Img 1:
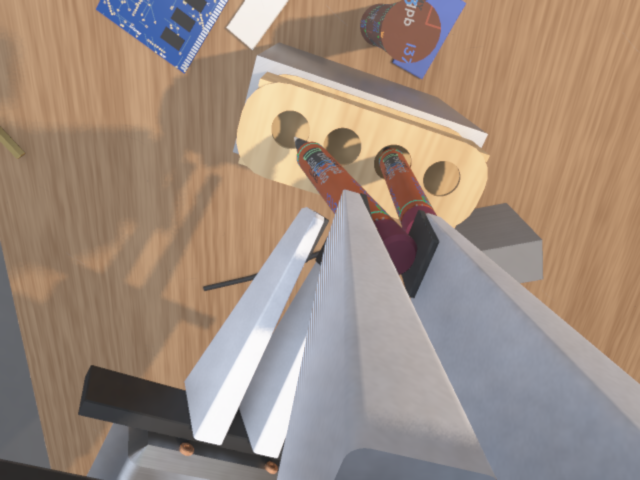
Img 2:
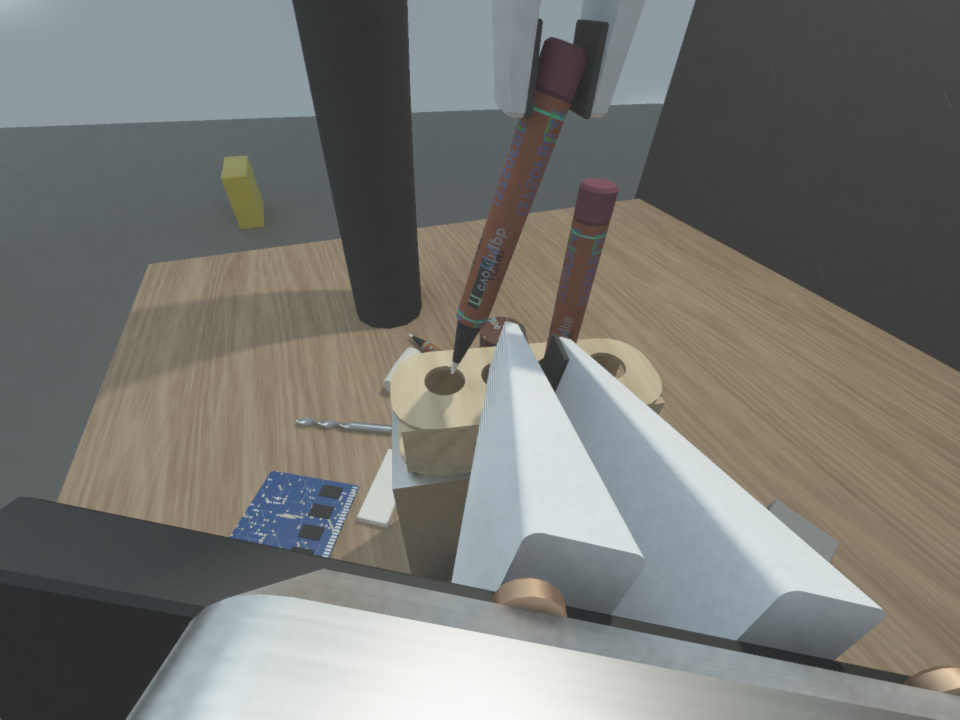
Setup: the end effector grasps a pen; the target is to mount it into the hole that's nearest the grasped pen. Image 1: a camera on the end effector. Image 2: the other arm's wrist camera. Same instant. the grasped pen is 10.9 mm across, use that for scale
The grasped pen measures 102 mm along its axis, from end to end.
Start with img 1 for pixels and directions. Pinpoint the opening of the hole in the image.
[290, 130]
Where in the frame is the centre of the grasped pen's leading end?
[295, 138]
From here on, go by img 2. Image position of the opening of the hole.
[444, 380]
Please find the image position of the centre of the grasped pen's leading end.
[452, 373]
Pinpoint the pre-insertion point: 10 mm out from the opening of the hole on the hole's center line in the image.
[444, 361]
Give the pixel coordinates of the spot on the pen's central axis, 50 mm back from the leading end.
[494, 252]
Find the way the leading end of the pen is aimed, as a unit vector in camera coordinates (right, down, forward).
[-0.30, 0.76, 0.58]
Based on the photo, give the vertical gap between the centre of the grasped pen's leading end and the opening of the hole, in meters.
0.0049 m
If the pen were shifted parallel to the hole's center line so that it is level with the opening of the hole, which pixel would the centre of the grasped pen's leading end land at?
[452, 382]
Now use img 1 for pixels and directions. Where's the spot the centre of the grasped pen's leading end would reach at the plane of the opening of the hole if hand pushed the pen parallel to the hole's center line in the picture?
[296, 135]
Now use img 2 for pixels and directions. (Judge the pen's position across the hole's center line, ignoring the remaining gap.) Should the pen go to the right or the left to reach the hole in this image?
The left
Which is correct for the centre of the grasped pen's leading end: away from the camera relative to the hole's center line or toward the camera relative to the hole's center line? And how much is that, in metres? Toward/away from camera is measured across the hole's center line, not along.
toward, 0.0011 m
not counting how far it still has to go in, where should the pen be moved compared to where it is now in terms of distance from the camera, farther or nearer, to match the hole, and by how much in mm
farther, 1.1 mm
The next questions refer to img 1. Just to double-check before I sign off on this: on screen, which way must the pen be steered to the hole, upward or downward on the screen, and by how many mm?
Upward, 2.1 mm
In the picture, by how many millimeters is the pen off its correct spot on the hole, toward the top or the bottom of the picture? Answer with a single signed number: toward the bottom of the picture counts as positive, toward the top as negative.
+2.1 mm
